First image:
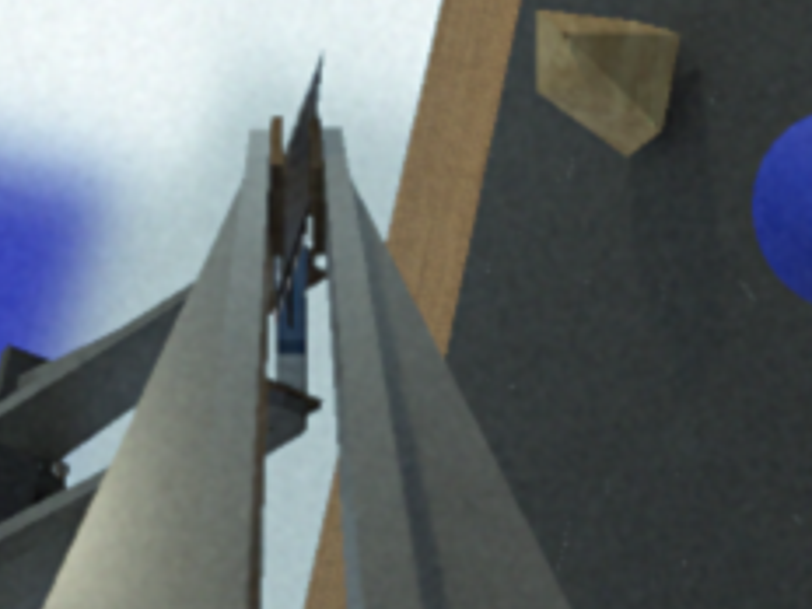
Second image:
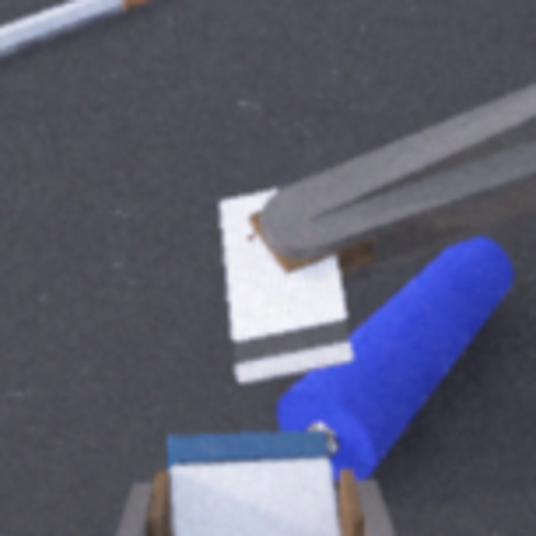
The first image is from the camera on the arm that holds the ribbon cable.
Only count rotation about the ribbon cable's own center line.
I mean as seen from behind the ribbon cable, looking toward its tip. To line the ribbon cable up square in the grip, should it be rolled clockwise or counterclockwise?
Counterclockwise
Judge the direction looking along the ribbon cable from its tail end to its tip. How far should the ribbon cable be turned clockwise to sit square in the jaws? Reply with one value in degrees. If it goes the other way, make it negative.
-16
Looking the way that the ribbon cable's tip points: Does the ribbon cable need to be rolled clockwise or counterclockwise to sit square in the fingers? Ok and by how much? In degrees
16 deg counterclockwise
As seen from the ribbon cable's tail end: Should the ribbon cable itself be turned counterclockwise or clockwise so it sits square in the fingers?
Counterclockwise
